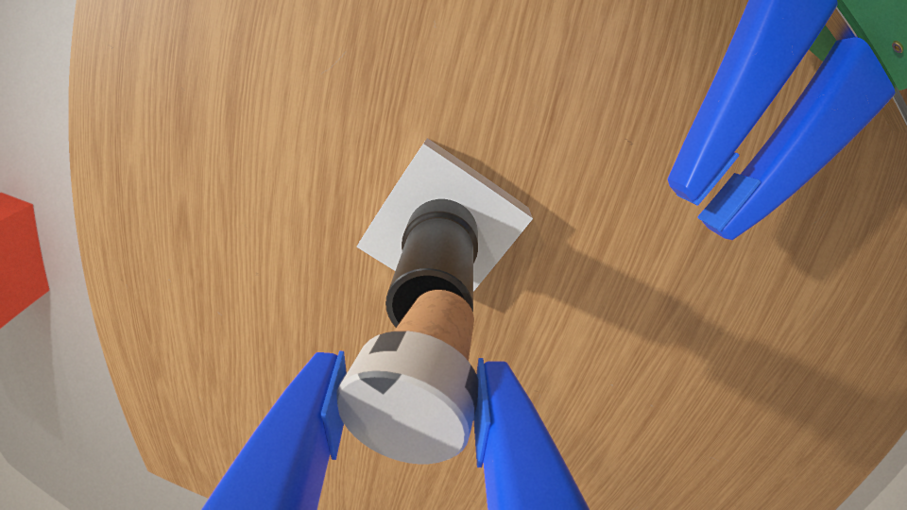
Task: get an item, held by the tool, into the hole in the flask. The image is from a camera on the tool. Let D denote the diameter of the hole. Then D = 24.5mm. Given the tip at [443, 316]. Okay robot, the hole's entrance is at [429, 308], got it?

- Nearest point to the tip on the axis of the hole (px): [428, 313]
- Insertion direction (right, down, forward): [0.04, -0.41, 0.91]
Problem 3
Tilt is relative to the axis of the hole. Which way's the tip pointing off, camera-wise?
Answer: Toward the camera.
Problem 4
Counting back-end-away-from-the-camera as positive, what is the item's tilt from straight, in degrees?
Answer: 4 degrees
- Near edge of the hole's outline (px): [433, 275]
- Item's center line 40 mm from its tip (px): [406, 406]
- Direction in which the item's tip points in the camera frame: [0.21, -0.44, 0.87]
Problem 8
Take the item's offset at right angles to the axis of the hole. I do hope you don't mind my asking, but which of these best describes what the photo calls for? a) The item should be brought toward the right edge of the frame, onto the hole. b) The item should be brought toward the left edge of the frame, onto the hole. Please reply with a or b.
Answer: b
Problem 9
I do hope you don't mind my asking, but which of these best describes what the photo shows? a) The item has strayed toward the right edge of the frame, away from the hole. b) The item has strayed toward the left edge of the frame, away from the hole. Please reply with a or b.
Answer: a
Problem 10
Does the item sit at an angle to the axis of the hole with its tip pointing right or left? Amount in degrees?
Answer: Right, 9°
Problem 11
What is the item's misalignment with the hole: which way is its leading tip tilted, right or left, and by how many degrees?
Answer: Right, 9 degrees
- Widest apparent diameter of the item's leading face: 62 px
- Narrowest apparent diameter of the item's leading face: 49 px
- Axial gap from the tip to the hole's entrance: 3.2 mm
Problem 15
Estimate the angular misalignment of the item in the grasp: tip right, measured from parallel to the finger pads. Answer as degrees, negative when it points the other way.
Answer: +13
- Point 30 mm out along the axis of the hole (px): [418, 367]
